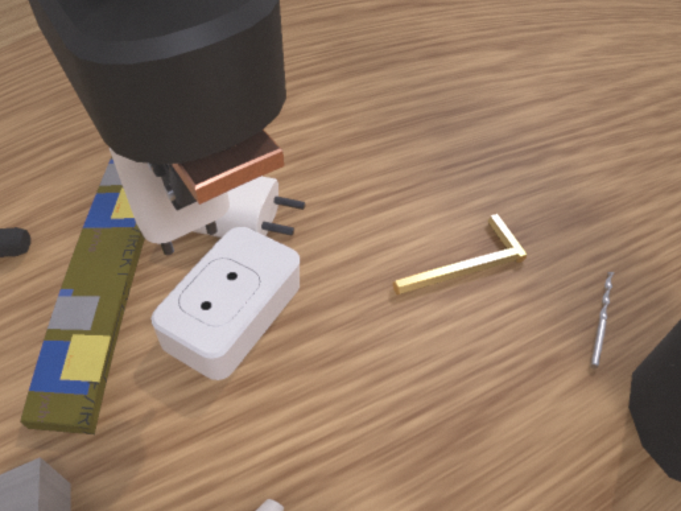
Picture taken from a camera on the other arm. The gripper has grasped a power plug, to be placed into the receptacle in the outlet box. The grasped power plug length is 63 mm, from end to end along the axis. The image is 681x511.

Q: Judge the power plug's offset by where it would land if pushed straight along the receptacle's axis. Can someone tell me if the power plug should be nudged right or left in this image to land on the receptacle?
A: It should be nudged right.
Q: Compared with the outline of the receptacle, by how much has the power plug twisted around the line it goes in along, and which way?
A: Clockwise, 27°.
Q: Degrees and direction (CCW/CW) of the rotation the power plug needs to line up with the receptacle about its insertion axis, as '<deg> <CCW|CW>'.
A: 27 CCW
